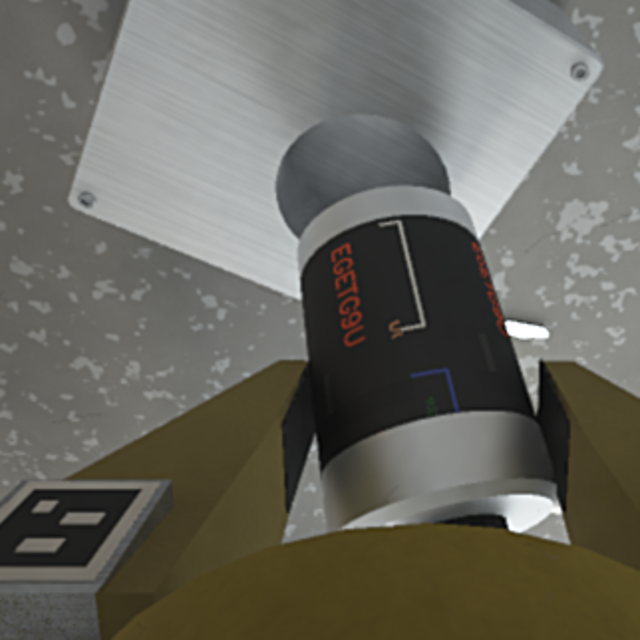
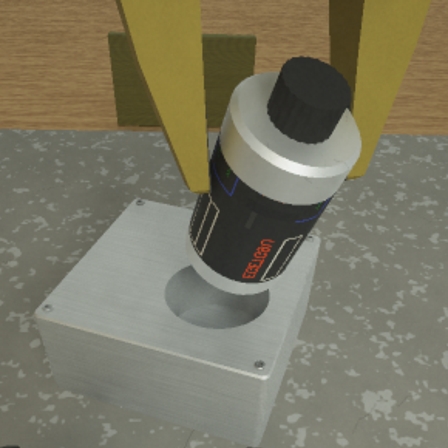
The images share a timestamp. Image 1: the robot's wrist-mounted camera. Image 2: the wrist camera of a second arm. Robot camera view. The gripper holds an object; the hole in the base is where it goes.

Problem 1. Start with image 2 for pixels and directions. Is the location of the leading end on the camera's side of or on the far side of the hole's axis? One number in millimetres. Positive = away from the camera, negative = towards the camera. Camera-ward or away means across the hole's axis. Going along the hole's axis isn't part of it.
0.8

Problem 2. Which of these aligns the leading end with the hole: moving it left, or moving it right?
left

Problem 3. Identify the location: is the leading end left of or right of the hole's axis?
right

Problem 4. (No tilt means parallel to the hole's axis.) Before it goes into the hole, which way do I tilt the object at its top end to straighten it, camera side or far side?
Far side

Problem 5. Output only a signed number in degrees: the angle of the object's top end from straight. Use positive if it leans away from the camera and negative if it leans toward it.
-17
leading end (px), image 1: [386, 240]
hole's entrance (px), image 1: [363, 196]
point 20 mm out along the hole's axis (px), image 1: [359, 235]
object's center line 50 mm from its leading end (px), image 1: [427, 433]
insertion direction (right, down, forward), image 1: [-0.03, -0.55, 0.84]
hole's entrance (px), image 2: [217, 292]
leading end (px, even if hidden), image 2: [234, 253]
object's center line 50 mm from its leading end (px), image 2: [277, 164]
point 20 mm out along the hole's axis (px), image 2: [218, 256]
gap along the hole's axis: 21.4 mm
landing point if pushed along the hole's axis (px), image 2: [231, 292]
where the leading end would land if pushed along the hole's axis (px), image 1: [388, 198]

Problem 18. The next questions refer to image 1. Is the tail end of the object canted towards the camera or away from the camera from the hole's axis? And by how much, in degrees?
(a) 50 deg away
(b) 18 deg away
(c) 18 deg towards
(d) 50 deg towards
b

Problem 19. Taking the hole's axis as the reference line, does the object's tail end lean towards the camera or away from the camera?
away
